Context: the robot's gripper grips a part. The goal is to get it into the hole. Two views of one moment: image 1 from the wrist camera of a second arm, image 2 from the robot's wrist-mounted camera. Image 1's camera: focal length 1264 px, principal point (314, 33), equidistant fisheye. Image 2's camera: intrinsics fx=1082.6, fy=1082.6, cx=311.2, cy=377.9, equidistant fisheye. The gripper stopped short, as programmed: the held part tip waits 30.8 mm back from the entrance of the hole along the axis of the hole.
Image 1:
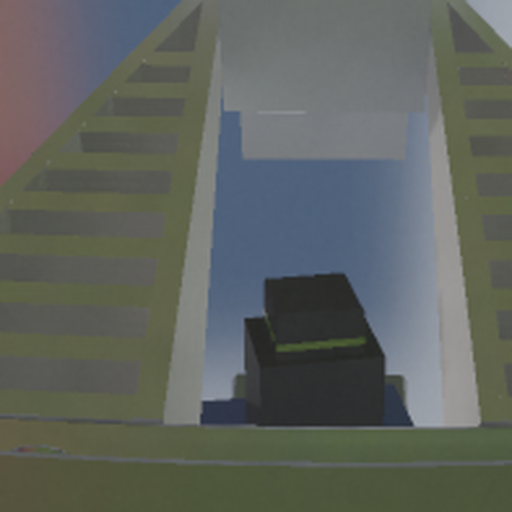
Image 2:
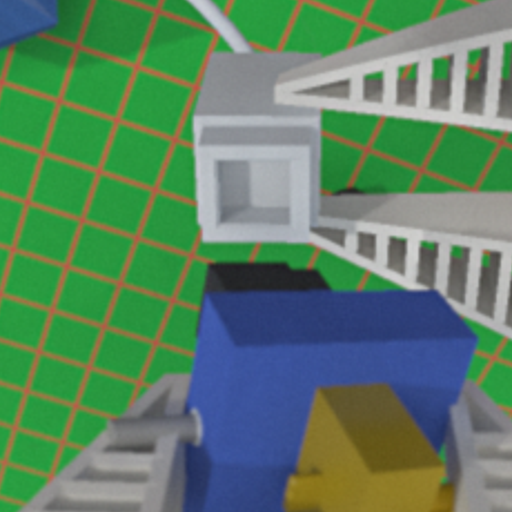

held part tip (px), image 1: (312, 292)

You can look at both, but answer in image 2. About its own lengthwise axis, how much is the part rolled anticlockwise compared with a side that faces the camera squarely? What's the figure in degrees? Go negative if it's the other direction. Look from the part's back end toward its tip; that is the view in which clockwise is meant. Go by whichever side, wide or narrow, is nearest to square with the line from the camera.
-35
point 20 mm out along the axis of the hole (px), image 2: (246, 261)

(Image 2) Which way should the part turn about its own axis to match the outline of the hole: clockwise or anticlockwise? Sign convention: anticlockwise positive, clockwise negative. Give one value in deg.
12

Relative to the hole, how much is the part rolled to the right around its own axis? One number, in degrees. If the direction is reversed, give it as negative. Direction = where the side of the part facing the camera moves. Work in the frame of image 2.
12
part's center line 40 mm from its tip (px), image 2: (357, 494)
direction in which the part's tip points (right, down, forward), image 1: [0.00, -0.97, -0.25]

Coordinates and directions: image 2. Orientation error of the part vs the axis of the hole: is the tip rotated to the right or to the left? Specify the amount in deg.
left, 22 degrees

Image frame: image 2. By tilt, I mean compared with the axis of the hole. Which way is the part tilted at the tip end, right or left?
Left
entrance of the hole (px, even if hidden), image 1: (324, 107)
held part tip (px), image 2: (239, 296)
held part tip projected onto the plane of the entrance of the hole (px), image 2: (253, 187)
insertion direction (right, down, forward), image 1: [0.00, -0.81, -0.59]
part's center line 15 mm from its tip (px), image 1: (312, 393)
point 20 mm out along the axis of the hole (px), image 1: (323, 234)

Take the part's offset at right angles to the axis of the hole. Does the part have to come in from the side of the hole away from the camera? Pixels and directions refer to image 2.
No
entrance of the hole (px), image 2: (254, 194)

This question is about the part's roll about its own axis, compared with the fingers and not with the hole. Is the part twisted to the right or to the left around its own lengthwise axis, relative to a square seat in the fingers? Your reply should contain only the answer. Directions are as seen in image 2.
right
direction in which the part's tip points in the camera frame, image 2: [-0.36, -0.58, 0.73]
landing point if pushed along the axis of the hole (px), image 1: (312, 106)

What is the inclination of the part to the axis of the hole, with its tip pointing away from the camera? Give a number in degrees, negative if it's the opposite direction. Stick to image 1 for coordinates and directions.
22
